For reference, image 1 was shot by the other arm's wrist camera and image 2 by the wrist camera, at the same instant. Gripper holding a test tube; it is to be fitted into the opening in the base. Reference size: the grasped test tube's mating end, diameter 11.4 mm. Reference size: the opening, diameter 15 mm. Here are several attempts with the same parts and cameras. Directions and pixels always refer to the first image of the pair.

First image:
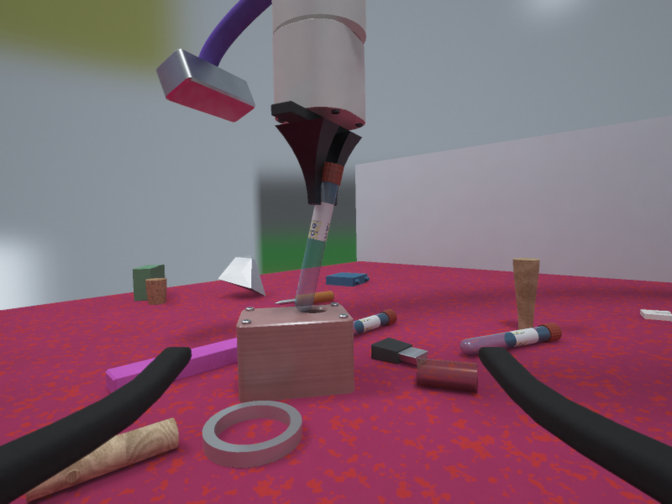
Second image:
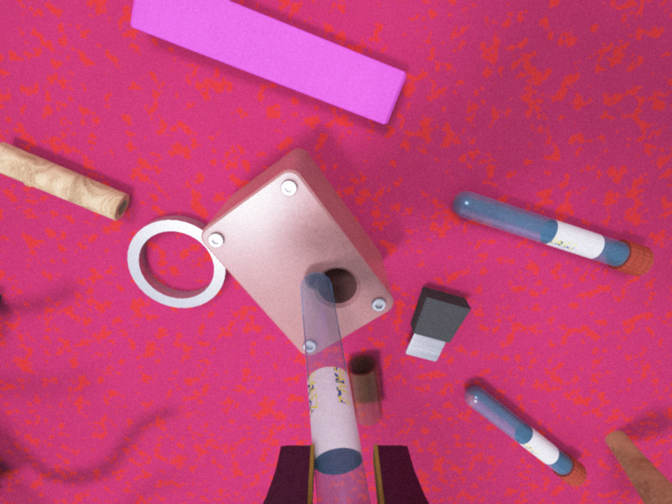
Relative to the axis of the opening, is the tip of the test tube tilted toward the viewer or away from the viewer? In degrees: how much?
0 degrees
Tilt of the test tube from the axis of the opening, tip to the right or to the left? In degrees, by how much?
left, 13 degrees
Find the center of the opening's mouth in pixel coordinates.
(314, 309)

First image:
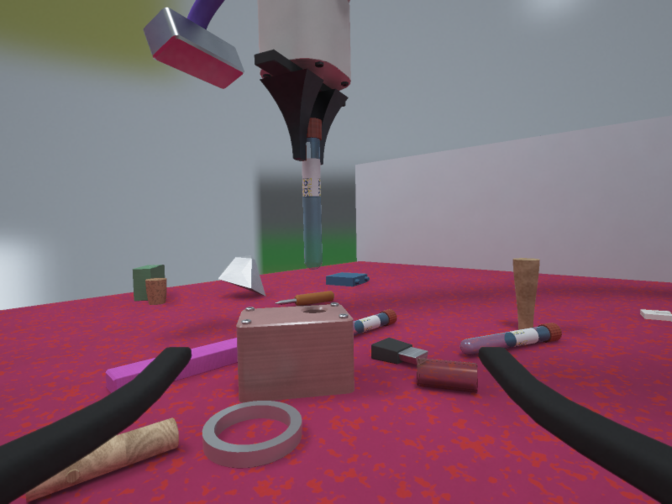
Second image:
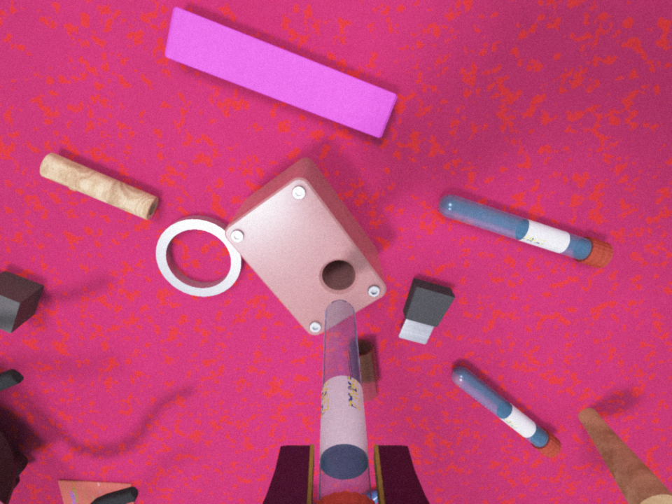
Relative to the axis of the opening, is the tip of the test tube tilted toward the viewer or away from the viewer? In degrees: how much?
0 degrees
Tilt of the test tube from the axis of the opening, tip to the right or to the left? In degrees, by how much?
0 degrees
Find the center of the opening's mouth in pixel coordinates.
(314, 309)

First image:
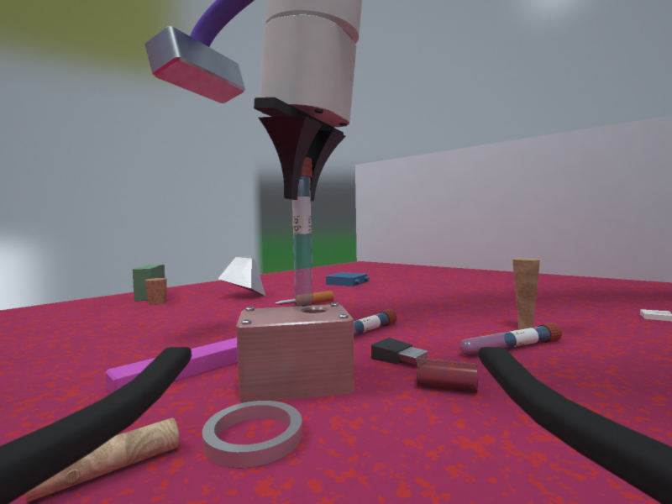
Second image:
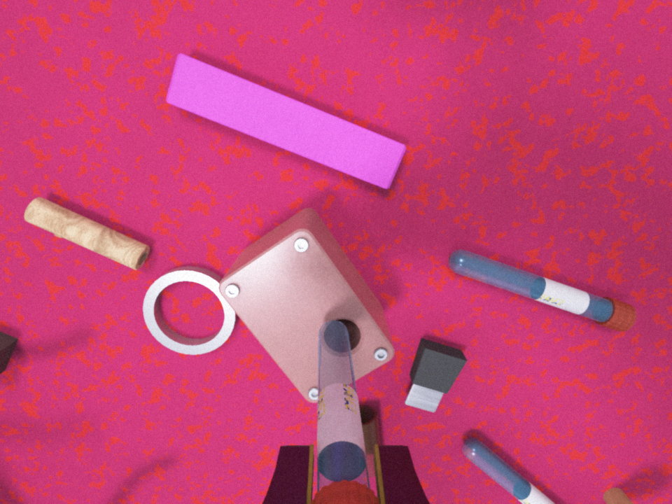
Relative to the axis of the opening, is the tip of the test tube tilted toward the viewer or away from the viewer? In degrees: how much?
toward, 2 degrees
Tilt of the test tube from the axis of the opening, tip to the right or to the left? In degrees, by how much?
0 degrees
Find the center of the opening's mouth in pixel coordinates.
(314, 309)

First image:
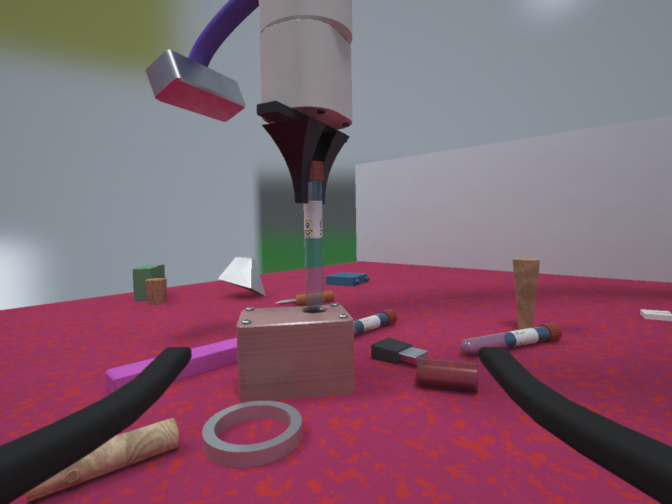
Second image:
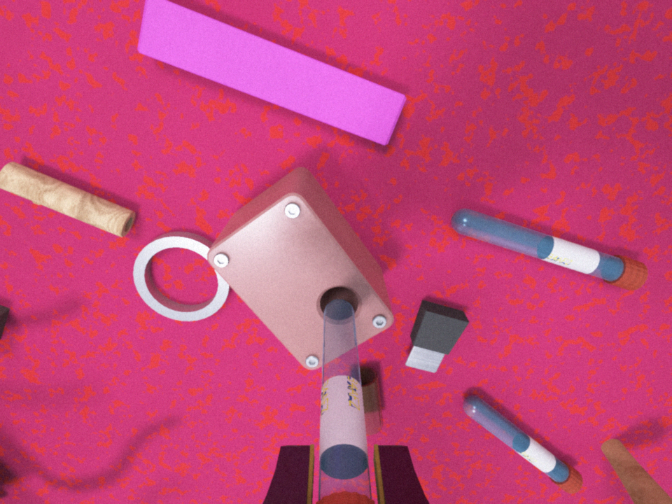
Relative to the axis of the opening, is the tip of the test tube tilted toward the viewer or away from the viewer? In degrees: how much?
0 degrees
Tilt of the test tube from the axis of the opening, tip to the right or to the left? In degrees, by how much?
0 degrees
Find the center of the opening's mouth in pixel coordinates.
(314, 309)

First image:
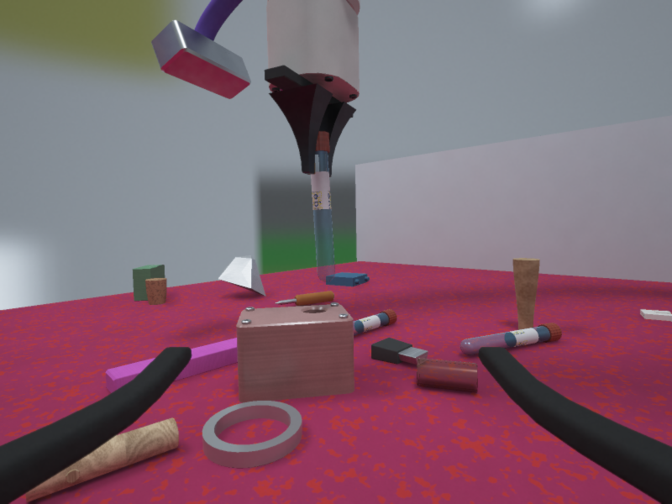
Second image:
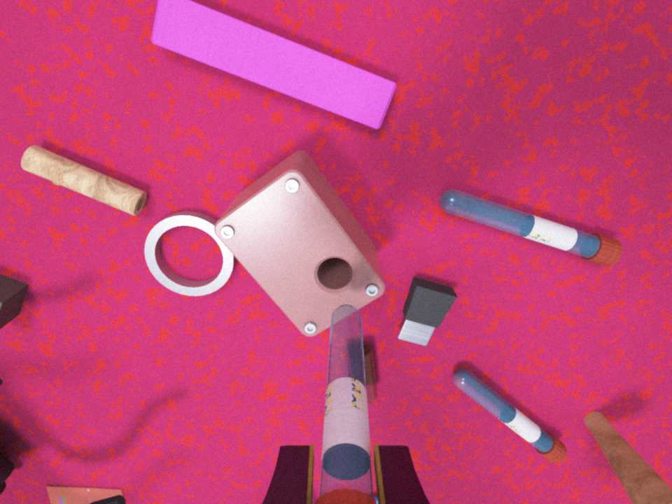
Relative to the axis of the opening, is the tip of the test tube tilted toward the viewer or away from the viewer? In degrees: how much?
away, 1 degree
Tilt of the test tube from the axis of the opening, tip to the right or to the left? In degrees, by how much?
right, 2 degrees
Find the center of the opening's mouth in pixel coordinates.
(314, 309)
